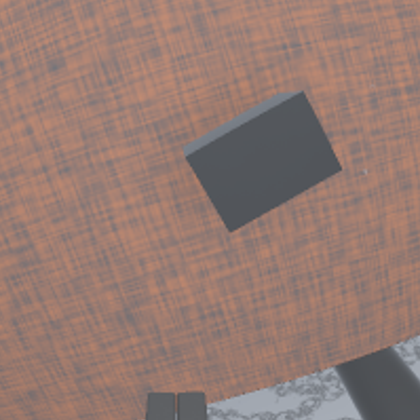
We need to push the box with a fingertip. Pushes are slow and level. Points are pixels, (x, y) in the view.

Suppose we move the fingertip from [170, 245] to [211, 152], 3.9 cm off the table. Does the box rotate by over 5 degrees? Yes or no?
Yes
